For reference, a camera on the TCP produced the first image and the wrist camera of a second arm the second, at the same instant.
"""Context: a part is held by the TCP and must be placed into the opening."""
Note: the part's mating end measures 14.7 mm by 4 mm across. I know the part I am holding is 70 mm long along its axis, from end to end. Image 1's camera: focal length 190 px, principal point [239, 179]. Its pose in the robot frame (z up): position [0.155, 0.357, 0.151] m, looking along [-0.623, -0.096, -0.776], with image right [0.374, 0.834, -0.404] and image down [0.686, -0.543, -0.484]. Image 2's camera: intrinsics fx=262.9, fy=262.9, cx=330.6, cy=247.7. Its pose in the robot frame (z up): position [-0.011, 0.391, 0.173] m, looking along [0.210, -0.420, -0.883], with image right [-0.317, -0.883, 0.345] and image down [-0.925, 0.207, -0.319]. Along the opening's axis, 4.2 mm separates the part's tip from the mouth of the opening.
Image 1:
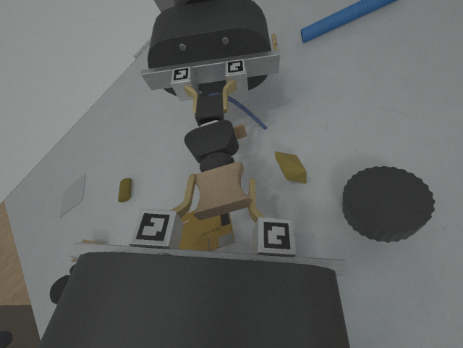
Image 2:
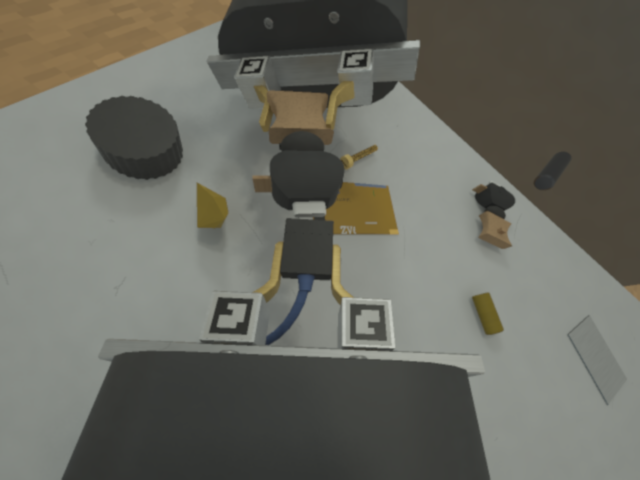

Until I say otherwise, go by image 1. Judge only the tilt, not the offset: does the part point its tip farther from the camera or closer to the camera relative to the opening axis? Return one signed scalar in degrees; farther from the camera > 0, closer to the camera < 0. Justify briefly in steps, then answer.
If it were straight, the part would be seen about 42° from end-on
It's seen about 40° from end-on
Its back end leans 42 - 40 = 2° closer to the camera, so its tip points farther from the camera
Final answer: +2
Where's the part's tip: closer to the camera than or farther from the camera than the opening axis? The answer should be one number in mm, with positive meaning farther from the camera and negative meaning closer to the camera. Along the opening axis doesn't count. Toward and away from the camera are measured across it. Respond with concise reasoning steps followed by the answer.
Image 1: tip at [209, 124], opening at [209, 120]
Image 2: tip at [310, 215], opening at [310, 224]
Let g be the gap along the axis, d the offset away from image 1's camera, and s the offset to the right in image 1
s ≈ 0.2 mm
In image 1 it looks 2.5 mm out along the axis: 0.66 g + 0.75 d = 2.5
In image 2 it looks 3.8 mm out along the axis: 0.9 g - 0.42 d - 0.16 s = 3.8
Solving: g = 4.1 mm, d = -0.3 mm
Final answer: -0.3
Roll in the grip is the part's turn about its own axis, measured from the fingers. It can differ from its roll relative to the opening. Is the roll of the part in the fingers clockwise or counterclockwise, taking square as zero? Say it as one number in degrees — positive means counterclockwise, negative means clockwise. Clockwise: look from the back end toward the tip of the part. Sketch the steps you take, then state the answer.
Across its tip, its midline runs from [201, 127] to [218, 121]
Square in the fingers, that would run from [200, 124] to [219, 123]
So it's rolled about 17° counterclockwise
Final answer: +17
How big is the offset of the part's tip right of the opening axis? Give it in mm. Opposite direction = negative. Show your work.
Tip at [209, 124], opening at [209, 120]
Gap along the axis ≈ 4.2 mm
Pushed straight in, it lands at [210, 120]
Its miss has a component of 0.3 px right
Scale that way ≈ 1.35 px/mm
Offset = 0.3 / 1.35 = 0.2 mm
Final answer: +0.2
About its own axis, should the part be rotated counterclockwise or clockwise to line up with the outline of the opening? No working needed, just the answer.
Clockwise
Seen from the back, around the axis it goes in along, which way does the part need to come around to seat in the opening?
Clockwise
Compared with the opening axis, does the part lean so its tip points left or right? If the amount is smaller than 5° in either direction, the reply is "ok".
Left
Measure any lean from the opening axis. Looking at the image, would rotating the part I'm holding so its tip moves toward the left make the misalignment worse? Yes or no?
Yes
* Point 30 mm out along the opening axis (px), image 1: [207, 151]
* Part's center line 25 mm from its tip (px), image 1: [213, 149]
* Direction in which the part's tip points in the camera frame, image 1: [-0.19, -0.82, 0.54]
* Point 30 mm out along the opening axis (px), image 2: [314, 168]
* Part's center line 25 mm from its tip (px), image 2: [305, 169]
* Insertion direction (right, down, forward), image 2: [-0.04, 0.93, -0.37]
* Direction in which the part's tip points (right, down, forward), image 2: [0.12, 0.93, -0.35]
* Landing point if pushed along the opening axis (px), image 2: [309, 223]
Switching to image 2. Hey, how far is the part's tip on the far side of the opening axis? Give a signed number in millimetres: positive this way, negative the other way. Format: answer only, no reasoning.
-0.2
